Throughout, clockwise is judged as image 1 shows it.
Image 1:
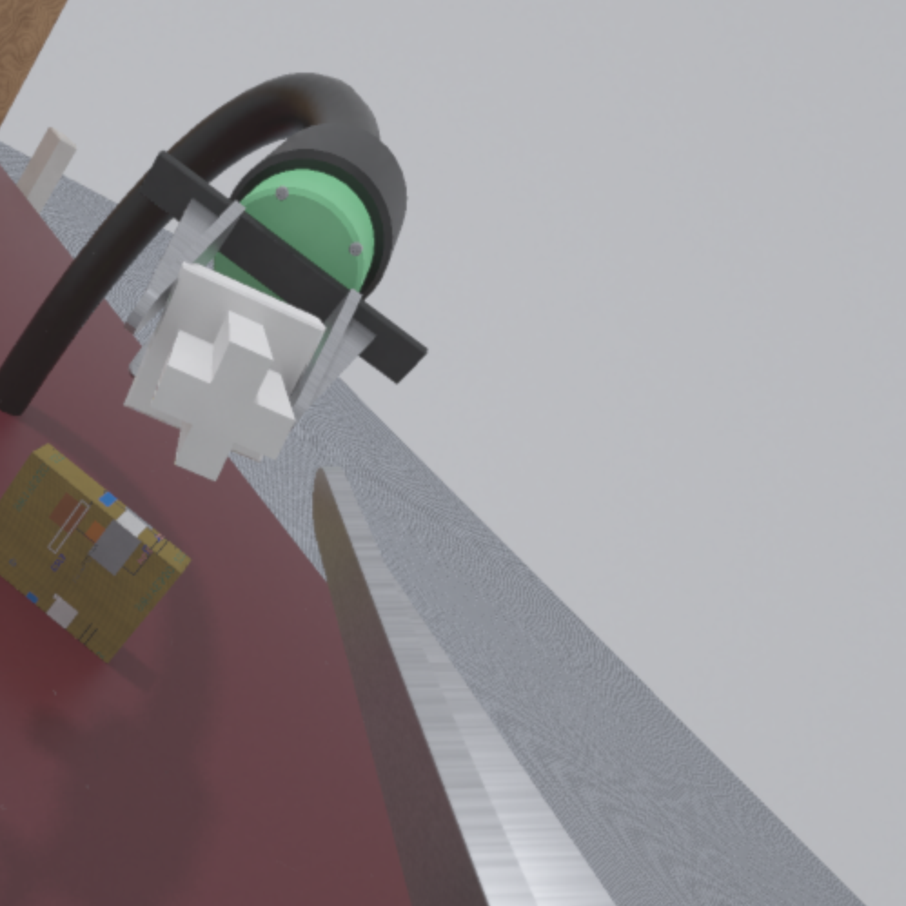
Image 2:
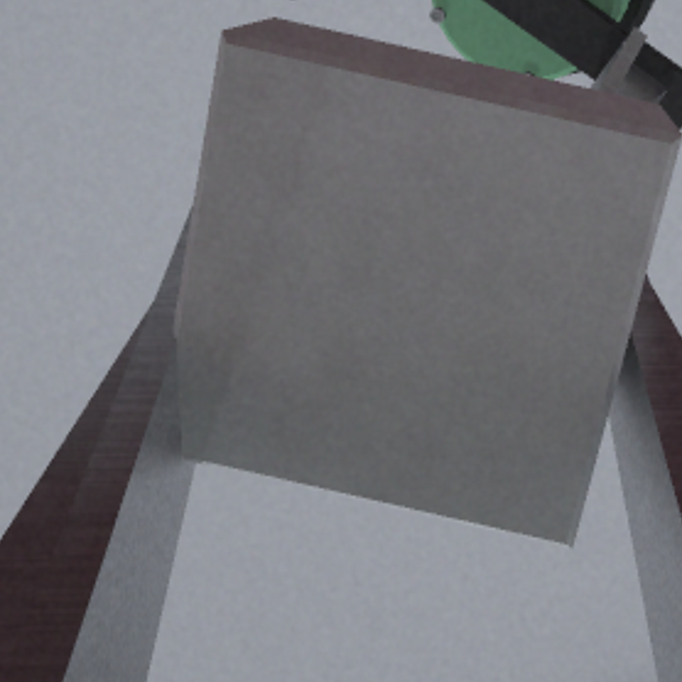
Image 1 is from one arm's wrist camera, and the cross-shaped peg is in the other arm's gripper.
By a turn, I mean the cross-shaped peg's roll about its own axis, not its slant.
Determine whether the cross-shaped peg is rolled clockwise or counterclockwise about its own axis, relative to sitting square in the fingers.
Counterclockwise
